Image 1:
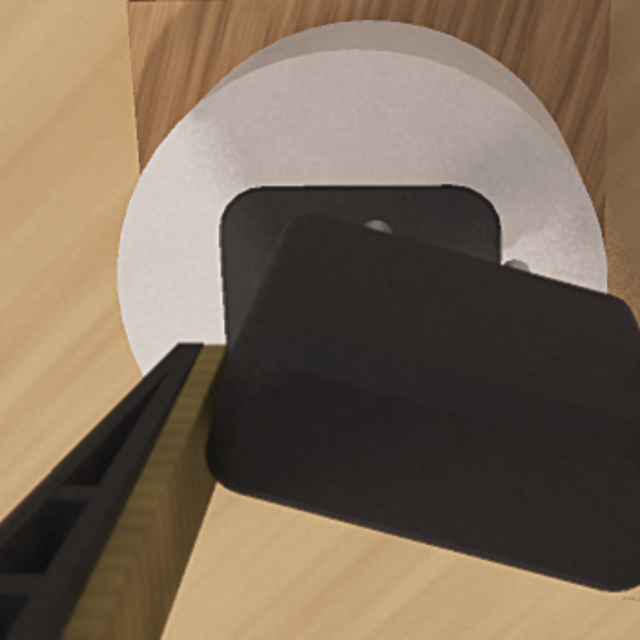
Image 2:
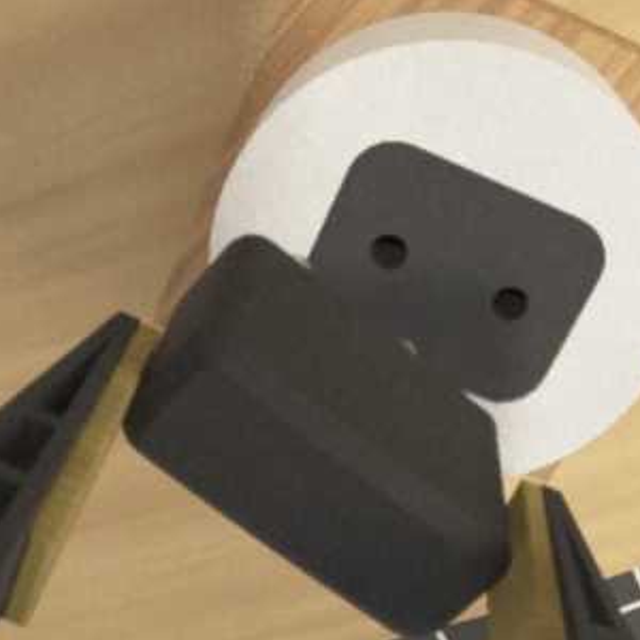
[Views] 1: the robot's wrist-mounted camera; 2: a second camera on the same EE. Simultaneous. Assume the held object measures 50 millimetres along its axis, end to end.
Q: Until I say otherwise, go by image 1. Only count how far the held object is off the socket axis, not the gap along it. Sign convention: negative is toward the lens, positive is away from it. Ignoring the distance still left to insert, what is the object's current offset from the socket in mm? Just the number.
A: -9

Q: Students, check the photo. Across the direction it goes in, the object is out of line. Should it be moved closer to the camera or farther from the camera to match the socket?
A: Farther

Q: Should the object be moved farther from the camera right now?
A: Yes

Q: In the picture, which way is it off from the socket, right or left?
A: right

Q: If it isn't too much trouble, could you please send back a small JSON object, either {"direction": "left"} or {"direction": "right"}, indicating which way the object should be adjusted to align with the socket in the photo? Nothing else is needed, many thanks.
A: {"direction": "left"}

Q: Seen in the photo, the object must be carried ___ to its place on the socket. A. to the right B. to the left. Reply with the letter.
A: B

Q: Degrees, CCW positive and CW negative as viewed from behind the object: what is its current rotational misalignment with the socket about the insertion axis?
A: -17°

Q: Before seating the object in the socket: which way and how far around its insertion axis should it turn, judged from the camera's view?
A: counterclockwise 17°

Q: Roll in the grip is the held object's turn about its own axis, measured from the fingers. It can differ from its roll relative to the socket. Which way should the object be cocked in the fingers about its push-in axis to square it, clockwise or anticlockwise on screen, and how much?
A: anticlockwise, 17°

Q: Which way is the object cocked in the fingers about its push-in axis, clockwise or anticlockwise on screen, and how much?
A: clockwise, 17°

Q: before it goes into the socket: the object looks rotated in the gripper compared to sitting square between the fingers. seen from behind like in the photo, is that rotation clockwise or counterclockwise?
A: clockwise
